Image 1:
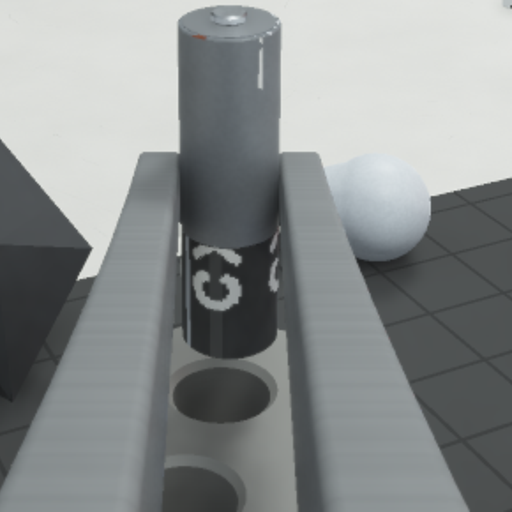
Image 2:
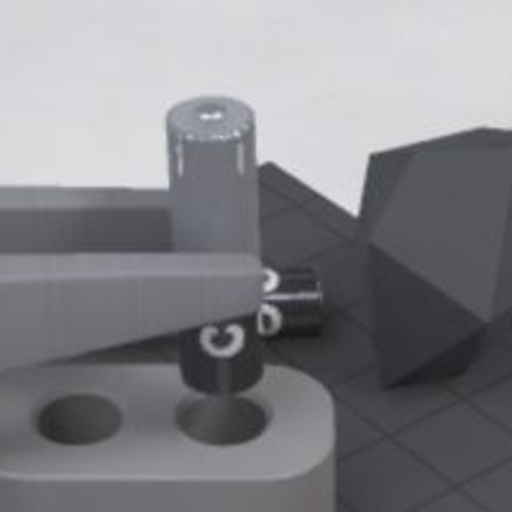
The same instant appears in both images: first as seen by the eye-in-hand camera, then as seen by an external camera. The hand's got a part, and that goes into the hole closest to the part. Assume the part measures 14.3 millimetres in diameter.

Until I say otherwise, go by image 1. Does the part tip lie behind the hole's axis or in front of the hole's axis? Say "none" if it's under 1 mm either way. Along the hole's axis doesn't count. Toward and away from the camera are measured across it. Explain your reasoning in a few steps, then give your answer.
Image 1: tip at (229, 333), hole at (221, 389)
Image 2: tip at (221, 372), hole at (223, 415)
Let g be the gap along the axis, d the offset away from image 1's camera, and s the offset to the right in image 1
s ≈ 1.3 mm
In image 1 it looks 8.1 mm out along the axis: 0.82 g + 0.57 d = 8.1
In image 2 it looks -0.2 mm across the axis (right is positive): 0.98 d + 0.18 s = -0.2
Solving: g = 10.2 mm, d = -0.4 mm
Final answer: none
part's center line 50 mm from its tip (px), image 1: (229, 20)
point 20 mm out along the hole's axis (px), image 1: (221, 273)
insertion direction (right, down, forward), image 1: [0.00, 0.94, 0.33]
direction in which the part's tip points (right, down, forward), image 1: [0.00, 0.94, 0.35]
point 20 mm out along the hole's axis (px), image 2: (221, 319)
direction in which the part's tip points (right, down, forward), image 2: [0.05, 0.88, 0.48]
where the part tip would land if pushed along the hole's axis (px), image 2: (222, 419)
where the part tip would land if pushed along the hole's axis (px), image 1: (229, 390)
